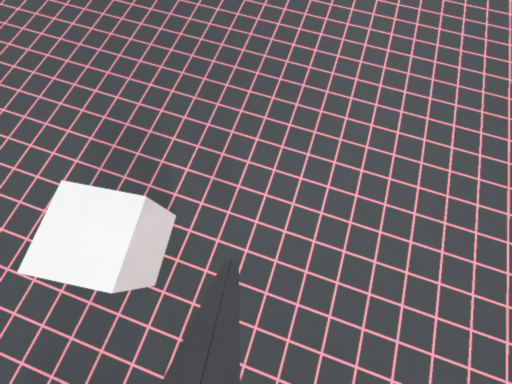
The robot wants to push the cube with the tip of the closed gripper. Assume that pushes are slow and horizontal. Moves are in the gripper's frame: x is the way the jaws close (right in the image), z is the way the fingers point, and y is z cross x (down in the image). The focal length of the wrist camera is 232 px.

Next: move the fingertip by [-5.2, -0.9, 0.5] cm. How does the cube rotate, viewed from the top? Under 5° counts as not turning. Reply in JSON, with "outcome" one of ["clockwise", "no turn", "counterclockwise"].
{"outcome": "no turn"}

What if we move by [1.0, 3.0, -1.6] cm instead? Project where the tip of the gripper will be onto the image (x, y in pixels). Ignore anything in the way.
[252, 343]
